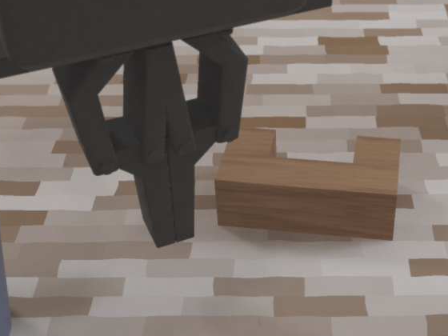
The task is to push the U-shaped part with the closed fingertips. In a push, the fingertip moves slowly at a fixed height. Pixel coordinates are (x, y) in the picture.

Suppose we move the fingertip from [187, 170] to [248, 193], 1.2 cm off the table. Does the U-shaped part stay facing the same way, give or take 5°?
No.

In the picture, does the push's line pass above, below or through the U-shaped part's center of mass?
Below it

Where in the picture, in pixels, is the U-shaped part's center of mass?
[309, 186]

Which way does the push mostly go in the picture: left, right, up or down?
right
